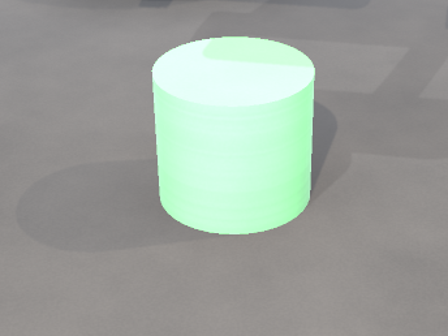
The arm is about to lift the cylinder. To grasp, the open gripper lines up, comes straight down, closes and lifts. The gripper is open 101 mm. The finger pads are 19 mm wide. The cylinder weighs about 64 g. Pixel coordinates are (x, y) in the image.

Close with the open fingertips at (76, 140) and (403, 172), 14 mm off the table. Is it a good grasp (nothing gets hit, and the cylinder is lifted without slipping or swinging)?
Yes.
